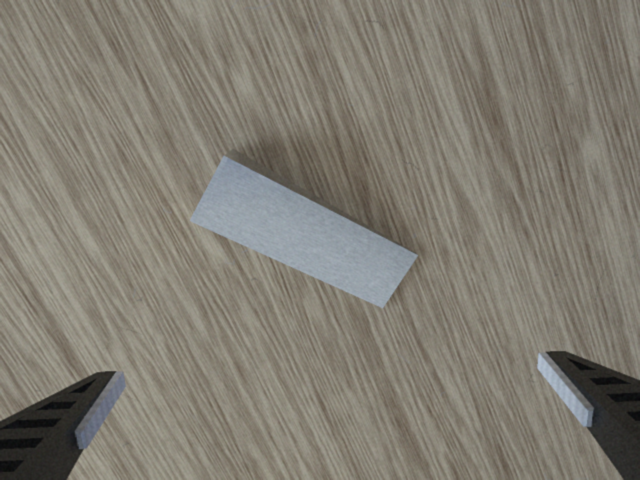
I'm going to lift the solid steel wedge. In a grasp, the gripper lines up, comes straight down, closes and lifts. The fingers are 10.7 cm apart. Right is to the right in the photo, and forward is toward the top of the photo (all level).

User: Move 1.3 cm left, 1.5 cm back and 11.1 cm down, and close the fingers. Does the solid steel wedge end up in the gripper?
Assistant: No.

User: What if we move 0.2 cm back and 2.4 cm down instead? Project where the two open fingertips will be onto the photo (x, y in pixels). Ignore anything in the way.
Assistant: [153, 341] and [503, 325]

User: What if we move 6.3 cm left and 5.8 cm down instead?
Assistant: [9, 293] and [301, 280]

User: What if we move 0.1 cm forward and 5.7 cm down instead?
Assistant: [180, 291] and [472, 278]
